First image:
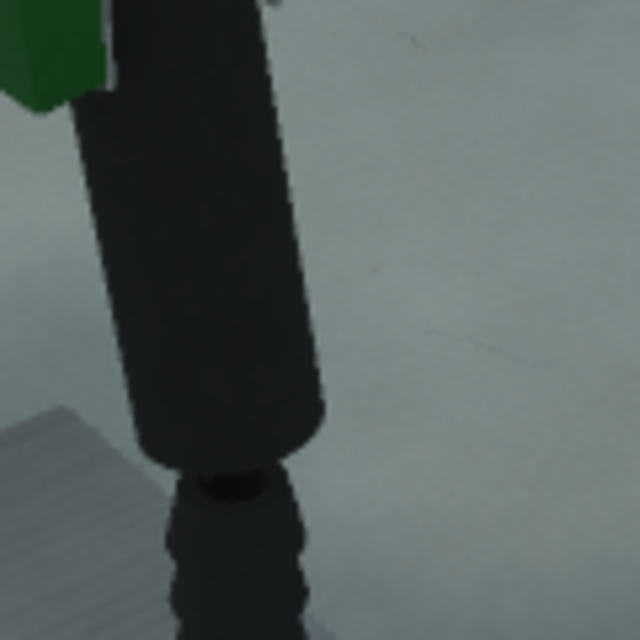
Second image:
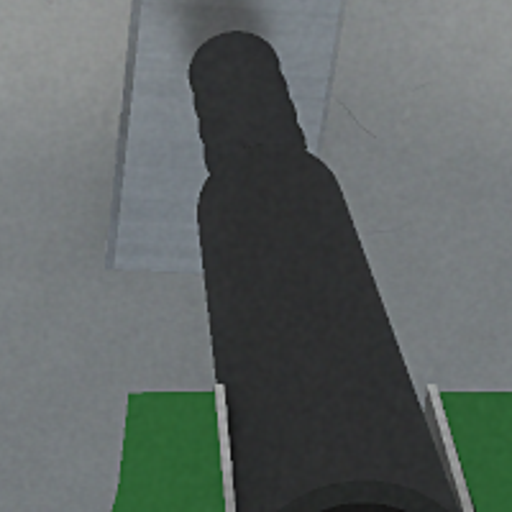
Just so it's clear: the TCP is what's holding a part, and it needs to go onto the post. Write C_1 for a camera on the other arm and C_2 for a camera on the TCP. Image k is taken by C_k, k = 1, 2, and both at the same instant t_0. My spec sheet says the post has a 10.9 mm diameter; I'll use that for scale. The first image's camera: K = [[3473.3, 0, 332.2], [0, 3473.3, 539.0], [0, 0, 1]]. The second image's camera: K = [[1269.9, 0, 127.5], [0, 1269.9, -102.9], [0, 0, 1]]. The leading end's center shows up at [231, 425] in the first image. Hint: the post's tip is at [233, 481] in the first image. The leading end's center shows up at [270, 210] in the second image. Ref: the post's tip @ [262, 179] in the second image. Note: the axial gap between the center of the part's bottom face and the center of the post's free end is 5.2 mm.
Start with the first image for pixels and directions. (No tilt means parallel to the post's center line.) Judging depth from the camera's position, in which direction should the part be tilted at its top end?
Toward the camera's position
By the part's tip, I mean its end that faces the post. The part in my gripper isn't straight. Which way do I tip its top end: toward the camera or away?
Toward the camera.
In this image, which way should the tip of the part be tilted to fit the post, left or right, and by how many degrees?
Left, 6.4 degrees
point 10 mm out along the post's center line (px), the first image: [228, 373]
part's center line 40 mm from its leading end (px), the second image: [336, 489]
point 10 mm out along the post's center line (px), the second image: [278, 238]
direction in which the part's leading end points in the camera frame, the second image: [0.00, -0.23, 0.97]
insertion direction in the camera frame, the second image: [-0.05, -0.35, 0.94]
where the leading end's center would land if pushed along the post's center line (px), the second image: [262, 180]
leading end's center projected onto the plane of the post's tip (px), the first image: [234, 481]
